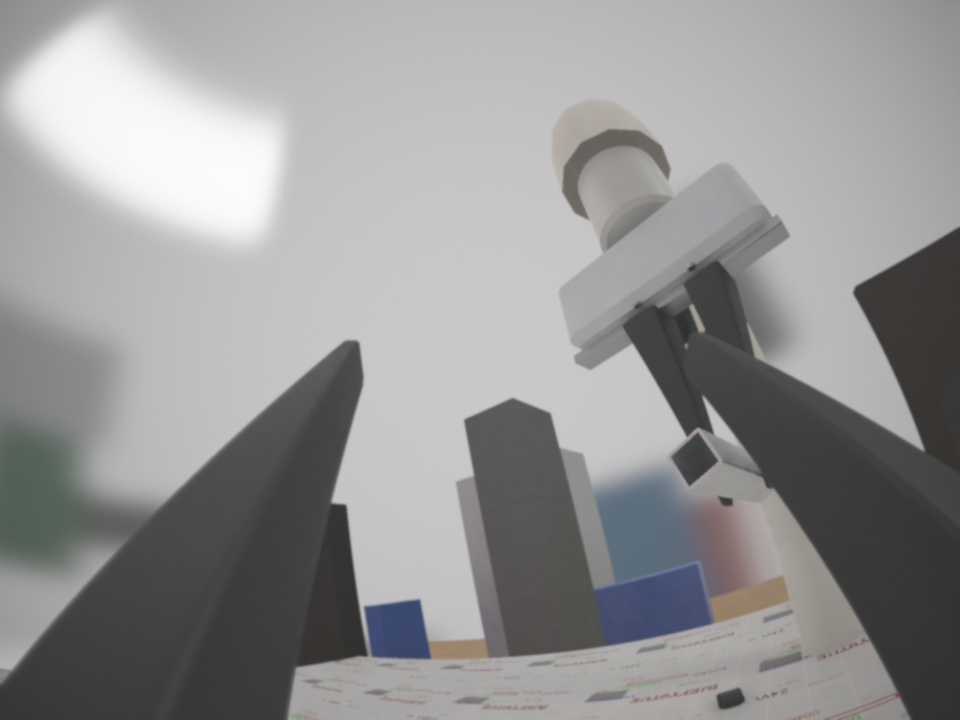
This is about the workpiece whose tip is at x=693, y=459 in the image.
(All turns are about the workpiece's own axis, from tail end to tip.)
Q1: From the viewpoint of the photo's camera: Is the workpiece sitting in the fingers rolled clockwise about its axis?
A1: No
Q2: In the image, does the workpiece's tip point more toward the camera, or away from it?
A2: Toward
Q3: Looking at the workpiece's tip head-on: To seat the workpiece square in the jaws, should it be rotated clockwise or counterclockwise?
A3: Clockwise
